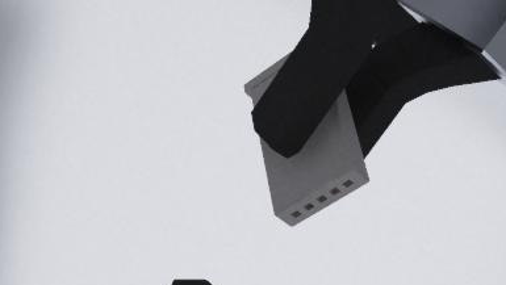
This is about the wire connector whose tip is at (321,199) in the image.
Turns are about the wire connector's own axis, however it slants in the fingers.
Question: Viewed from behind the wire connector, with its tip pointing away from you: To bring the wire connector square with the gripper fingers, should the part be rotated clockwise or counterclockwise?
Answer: clockwise
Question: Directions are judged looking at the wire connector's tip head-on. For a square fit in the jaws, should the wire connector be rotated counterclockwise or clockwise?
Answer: counterclockwise
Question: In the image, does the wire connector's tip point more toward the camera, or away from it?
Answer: toward
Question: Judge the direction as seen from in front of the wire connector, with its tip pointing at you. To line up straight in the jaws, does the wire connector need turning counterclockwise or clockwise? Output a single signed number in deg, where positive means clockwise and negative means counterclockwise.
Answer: -7
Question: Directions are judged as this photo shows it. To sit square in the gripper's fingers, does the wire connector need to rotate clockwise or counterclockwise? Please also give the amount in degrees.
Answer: 7 degrees counterclockwise
